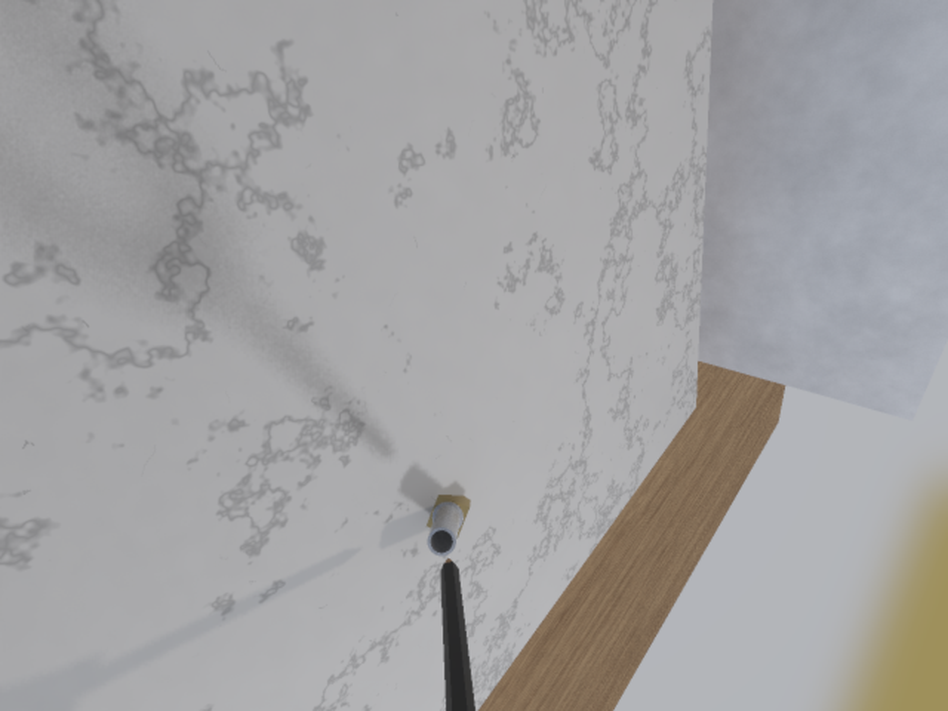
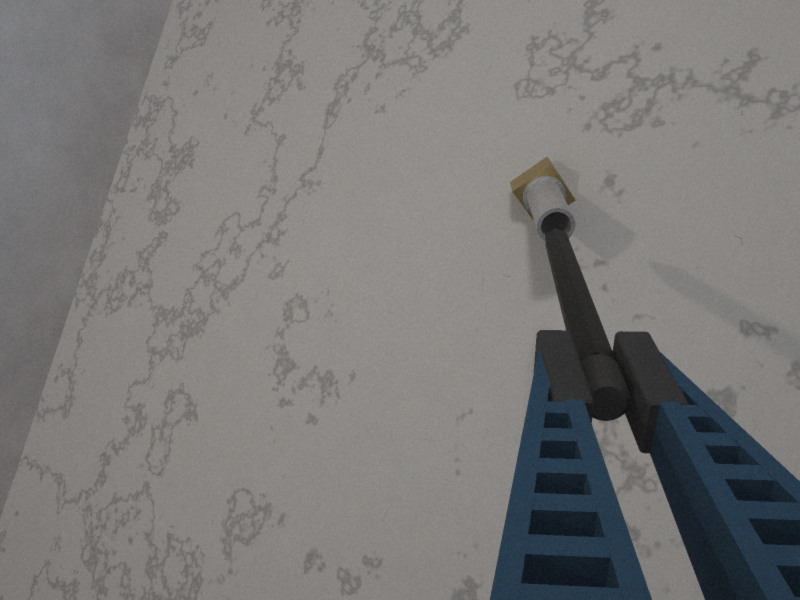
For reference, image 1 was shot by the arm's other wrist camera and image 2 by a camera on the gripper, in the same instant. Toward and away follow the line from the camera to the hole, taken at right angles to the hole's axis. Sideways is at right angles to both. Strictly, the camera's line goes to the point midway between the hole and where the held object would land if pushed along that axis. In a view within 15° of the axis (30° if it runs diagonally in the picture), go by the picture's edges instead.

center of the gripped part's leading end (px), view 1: x=448, y=557
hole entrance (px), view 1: x=441, y=541
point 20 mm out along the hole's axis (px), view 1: x=437, y=556
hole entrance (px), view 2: x=556, y=226
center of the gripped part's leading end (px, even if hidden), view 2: x=553, y=232
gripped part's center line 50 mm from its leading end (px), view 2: x=565, y=269
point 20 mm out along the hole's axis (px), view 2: x=563, y=243
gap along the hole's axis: 18 mm
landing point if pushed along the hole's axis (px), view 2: x=547, y=217
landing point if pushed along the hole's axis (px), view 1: x=451, y=544
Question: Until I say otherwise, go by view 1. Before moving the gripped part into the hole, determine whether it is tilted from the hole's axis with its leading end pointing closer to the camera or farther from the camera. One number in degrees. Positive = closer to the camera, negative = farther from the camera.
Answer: 2.2
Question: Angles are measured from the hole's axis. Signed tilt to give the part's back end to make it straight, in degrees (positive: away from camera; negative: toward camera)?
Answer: -2.2°
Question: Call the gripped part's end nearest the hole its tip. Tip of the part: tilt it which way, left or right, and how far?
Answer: 7.6° to the right
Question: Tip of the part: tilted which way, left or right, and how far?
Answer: 7.6° to the left
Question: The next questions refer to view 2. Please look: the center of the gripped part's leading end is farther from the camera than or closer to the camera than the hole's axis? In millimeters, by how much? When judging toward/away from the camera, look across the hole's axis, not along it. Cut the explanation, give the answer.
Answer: closer, 5 mm
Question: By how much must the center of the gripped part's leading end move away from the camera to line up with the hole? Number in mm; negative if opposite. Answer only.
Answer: 5
